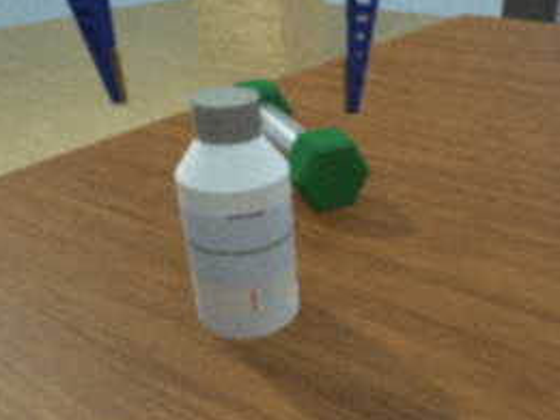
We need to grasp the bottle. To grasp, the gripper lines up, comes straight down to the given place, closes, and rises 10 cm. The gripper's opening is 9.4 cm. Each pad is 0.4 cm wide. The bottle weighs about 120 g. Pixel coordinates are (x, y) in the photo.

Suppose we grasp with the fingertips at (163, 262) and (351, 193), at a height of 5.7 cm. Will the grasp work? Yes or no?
No
